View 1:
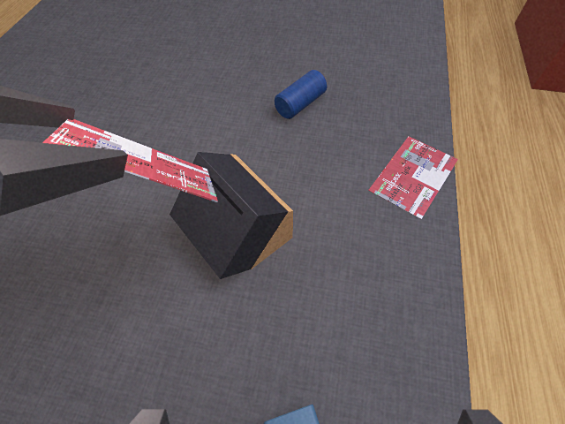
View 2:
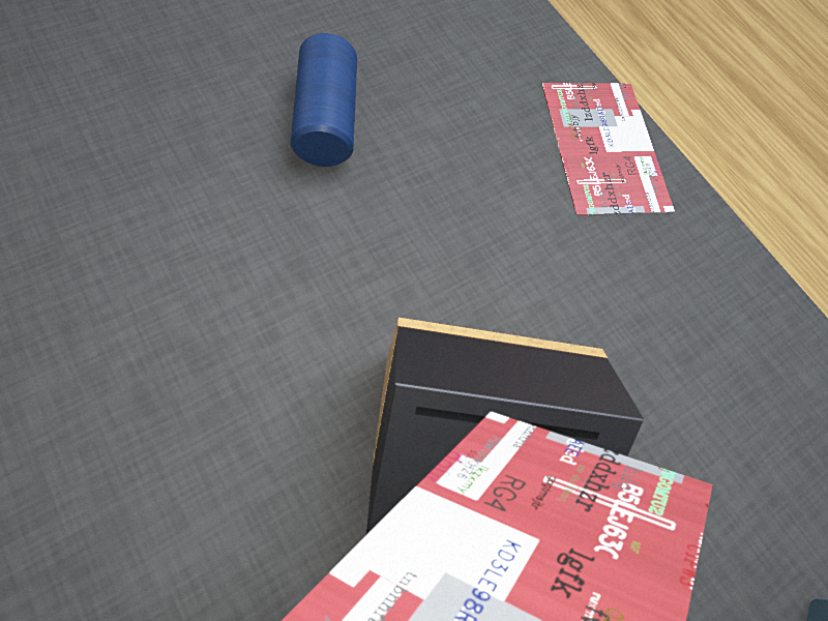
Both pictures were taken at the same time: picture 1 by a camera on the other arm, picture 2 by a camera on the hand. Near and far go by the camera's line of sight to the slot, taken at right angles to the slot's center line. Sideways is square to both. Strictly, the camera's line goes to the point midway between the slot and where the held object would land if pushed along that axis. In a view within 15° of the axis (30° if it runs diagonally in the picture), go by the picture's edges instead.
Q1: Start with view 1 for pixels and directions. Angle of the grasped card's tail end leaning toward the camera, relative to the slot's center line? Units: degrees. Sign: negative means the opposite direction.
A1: -26
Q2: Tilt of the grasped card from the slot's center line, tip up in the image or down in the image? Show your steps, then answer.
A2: Tip at x=211, y=184
50 mm back along its center line: x=129, y=154
If it were straight, that would be at x=138, y=185
The difference has a component of 32.7 px up in the image
At about 1.86 px/mm, that's 32.7 / 1.86 = 17.6 mm
Its tail end leans asin(17.6 / 50) = 21° that way, so its tip points down in the image
=> down
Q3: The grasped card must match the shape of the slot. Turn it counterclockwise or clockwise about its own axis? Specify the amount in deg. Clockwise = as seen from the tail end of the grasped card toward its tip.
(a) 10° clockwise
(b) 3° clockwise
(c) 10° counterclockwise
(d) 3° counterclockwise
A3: a
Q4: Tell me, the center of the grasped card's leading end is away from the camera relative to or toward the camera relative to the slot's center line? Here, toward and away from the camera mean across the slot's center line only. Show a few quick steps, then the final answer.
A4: View 1: tip at x=211, y=184, slot at x=219, y=189
View 2: tip at x=590, y=445, slot at x=508, y=423
Let g be the gap along the axis, d the offset away from view 1's camera, and s the offset downward in view 1
s ≈ -3.5 mm
In view 1 it looks 4.6 mm out along the axis: 0.73 g + 0.69 d + 0.01 s = 4.6
In view 2 it looks 18.4 mm across the axis (right is positive): -0.97 d + 0.24 s = 18.4
Solving: g = 25.1 mm, d = -19.8 mm
=> toward
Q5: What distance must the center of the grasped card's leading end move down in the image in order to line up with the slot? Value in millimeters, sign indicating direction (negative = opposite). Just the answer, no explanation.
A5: 3.5
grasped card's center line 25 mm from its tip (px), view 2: x=557, y=501
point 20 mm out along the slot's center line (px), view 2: x=519, y=470
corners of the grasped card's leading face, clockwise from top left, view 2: x=495, y=413, x=705, y=481, x=704, y=485, x=495, y=416
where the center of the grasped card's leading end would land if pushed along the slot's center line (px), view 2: x=565, y=388
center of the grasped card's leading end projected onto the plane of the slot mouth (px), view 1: x=239, y=183
